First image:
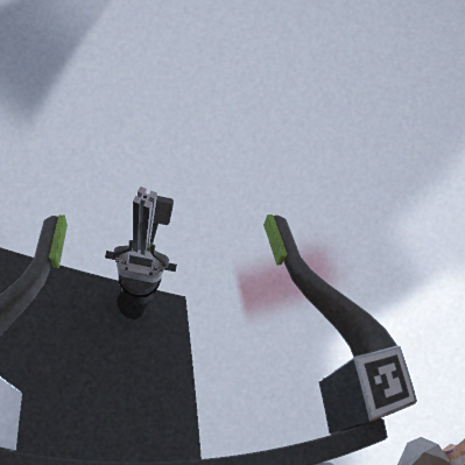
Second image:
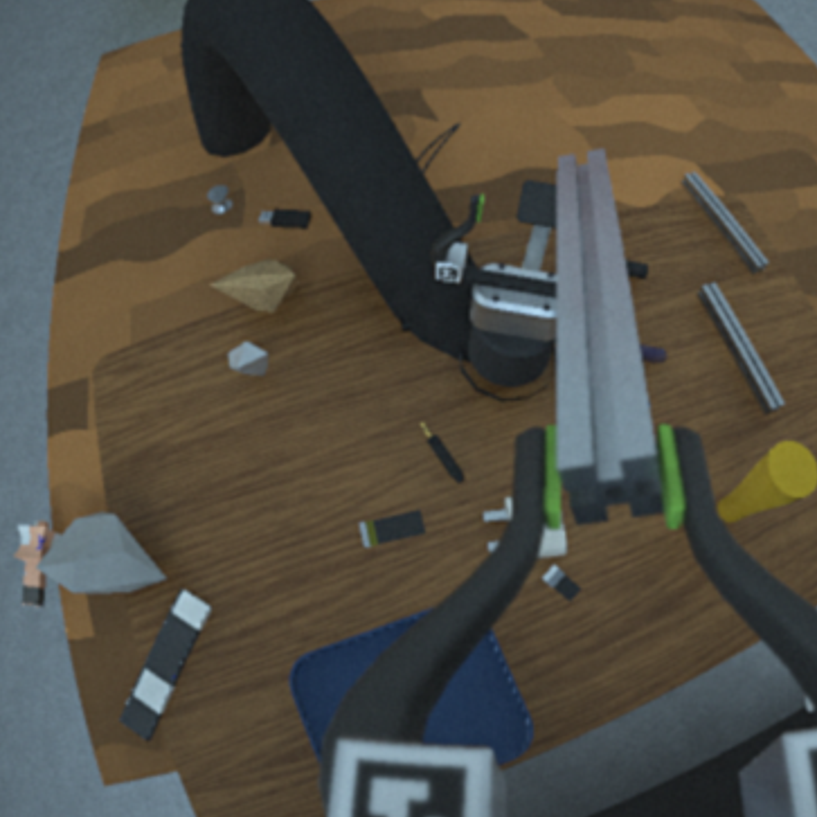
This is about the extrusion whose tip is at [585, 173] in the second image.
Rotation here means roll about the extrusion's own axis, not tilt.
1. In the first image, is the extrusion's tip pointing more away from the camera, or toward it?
toward
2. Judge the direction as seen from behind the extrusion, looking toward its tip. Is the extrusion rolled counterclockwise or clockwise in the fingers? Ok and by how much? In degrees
counterclockwise, 12°
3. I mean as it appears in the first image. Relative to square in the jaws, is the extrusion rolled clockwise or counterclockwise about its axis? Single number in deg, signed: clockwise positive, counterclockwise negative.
12
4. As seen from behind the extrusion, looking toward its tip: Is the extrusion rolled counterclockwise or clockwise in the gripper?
counterclockwise
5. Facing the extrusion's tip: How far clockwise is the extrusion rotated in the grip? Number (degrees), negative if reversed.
12
